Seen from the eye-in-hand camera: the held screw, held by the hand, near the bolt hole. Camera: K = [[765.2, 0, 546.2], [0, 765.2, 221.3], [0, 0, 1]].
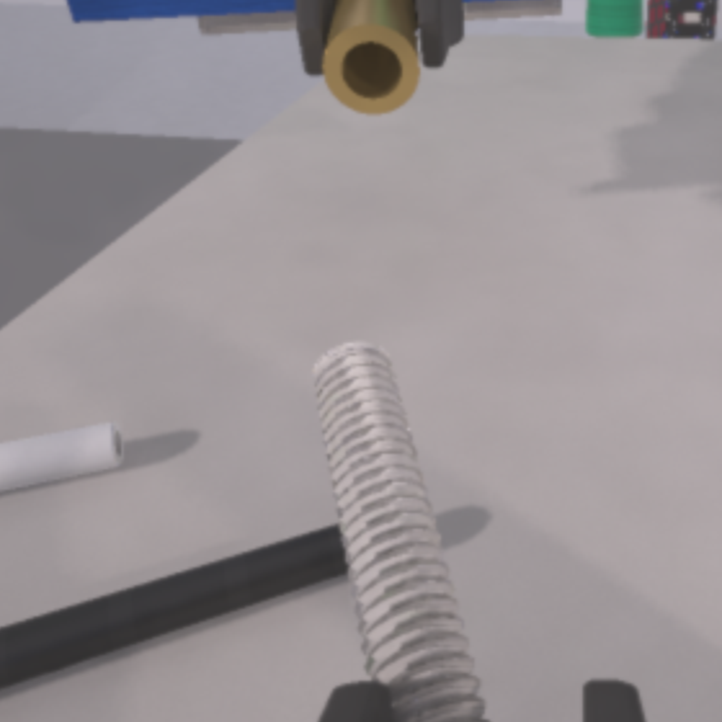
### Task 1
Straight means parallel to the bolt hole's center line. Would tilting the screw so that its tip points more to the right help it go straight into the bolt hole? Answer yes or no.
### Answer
yes

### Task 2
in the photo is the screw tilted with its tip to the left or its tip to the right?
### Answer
left

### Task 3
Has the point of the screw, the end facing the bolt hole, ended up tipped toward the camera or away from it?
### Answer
Toward the camera

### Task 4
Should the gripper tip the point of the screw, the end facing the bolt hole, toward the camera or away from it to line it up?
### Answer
Away from it

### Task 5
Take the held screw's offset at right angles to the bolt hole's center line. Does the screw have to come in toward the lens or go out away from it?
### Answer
in

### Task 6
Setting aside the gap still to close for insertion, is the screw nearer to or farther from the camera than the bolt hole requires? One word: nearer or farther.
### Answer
farther
